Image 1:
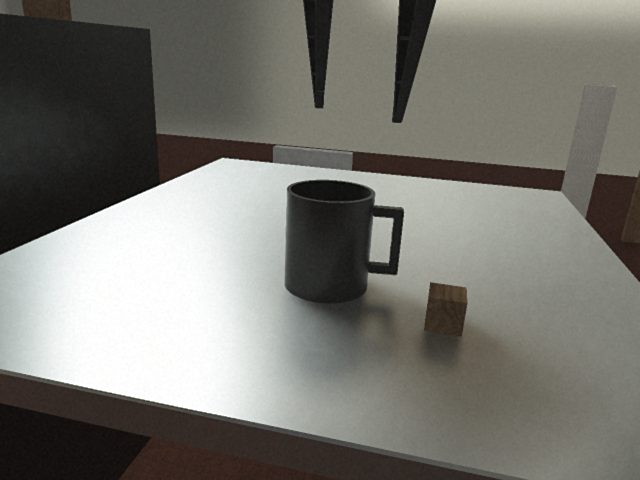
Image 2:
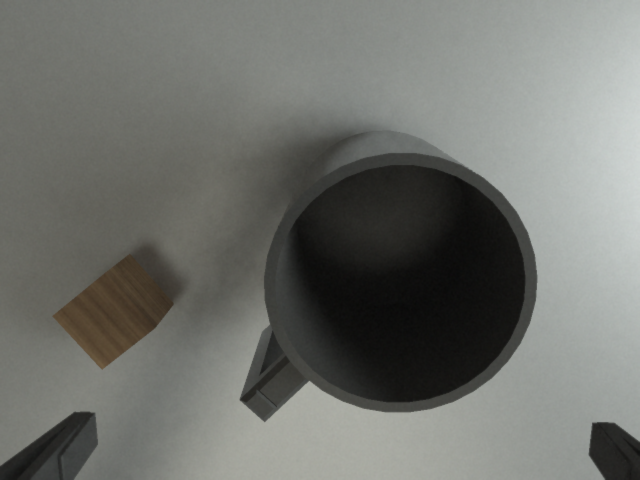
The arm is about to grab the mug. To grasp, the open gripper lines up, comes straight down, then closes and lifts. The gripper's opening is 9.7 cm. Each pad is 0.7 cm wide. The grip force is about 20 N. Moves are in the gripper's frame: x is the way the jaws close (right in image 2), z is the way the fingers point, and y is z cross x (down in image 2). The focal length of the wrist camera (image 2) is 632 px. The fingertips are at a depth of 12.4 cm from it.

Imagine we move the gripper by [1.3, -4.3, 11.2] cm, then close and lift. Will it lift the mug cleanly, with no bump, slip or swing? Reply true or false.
false
